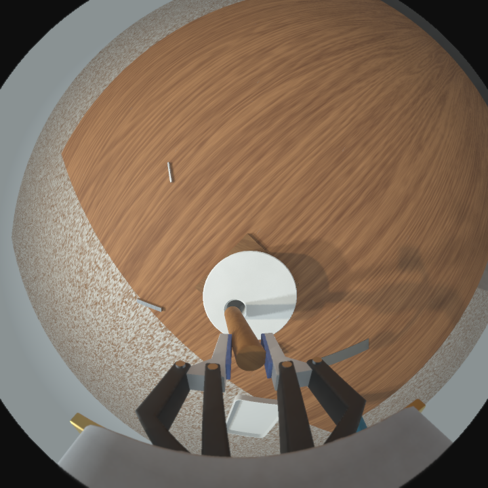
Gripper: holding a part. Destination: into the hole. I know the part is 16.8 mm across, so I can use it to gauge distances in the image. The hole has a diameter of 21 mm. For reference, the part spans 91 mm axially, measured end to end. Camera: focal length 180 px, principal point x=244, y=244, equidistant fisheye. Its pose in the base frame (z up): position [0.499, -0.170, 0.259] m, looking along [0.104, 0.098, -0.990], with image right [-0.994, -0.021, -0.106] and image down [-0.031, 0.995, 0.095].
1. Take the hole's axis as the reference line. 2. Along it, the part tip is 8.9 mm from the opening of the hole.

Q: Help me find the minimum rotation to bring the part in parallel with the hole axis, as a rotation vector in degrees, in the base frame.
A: [-4, 8, 1]
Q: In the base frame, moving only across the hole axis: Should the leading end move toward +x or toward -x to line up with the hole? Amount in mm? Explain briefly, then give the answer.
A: Move to the right ≈ 3.0 mm, along [-0.99, 0.07, -0.12]
Move further from the camera ≈ -1.9 mm, along [0.05, 0.99, 0.14]
x: 3.0 × -0.99 + -1.9 × 0.05 = -3.1 mm
Final answer: -x, 3.1 mm
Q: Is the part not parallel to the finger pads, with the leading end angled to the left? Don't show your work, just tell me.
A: Yes
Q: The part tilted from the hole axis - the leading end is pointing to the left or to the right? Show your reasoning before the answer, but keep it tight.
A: Leading end at x=232, y=314
50 mm back along its center line: x=240, y=332
If it were straight, that would be at x=230, y=336
The difference has a component of 9.3 px to the right
At about 1.36 px/mm, that's 9.3 / 1.36 = 6.8 mm
Its tail end leans asin(6.8 / 50) = 8° that way, so its leading end points to the left
Final answer: Left
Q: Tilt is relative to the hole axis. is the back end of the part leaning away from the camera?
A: no
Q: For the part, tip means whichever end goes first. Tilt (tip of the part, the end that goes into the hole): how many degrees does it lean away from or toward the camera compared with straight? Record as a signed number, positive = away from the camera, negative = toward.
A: 5°
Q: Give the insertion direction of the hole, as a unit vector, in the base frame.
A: [0.13, 0.14, -0.98]
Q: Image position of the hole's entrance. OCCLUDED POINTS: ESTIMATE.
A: x=235, y=309
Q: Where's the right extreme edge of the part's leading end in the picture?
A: x=240, y=314
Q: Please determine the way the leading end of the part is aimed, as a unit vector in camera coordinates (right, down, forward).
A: [-0.17, 0.11, 0.98]
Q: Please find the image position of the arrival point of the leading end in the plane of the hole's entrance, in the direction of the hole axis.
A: x=232, y=311
